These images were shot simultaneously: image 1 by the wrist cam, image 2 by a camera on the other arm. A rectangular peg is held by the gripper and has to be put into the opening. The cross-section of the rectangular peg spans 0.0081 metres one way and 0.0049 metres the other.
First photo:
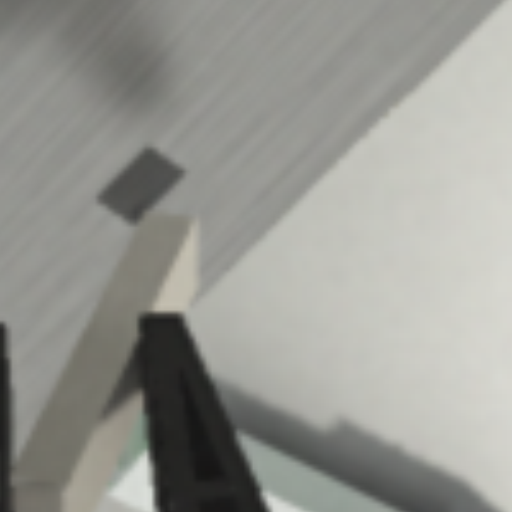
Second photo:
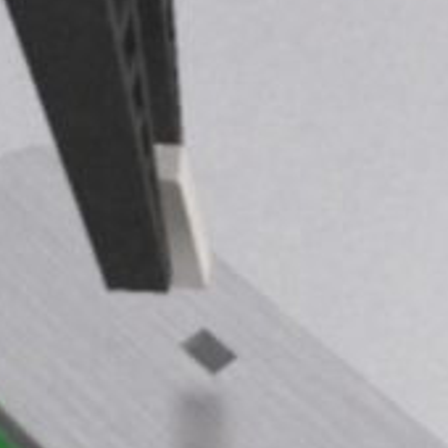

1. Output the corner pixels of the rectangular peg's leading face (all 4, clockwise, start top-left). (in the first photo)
(146, 208), (197, 215), (198, 284), (149, 277)

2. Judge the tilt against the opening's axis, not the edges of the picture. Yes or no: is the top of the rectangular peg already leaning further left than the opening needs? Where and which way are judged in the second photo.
yes

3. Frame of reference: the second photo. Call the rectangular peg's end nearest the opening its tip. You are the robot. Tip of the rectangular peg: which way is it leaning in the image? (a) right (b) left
a

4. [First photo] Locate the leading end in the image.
(172, 247)

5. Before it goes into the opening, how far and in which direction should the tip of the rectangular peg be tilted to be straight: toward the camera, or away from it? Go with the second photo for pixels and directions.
20° toward the camera

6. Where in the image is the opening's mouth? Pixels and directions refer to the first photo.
(140, 185)

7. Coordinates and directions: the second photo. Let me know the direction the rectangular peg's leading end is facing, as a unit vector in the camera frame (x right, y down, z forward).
[-0.01, 0.24, 0.97]

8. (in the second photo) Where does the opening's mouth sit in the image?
(208, 351)

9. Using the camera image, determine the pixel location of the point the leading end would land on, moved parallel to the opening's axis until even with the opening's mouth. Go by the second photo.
(191, 339)

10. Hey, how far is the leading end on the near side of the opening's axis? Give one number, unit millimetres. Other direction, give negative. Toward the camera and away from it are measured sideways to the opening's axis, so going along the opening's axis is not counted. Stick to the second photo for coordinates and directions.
-3

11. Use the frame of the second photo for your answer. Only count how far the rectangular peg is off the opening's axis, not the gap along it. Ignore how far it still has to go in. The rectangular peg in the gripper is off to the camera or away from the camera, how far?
Away from the camera, 3 mm.

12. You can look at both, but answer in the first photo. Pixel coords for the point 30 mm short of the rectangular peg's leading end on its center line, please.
(75, 448)

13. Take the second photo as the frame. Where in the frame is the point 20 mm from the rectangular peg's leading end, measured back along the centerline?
(167, 222)

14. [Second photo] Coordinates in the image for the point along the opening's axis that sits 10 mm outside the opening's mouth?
(203, 311)

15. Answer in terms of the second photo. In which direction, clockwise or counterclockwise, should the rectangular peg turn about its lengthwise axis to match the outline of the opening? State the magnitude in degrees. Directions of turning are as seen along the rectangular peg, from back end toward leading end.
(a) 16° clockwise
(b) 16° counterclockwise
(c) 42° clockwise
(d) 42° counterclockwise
c

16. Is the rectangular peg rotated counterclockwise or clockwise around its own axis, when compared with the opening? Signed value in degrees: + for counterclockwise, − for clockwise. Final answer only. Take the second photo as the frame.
42

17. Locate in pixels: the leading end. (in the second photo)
(182, 273)

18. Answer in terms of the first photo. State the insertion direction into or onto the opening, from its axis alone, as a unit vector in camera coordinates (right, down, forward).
[-0.01, -0.55, 0.83]

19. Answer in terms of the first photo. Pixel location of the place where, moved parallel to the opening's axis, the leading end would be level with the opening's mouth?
(160, 159)
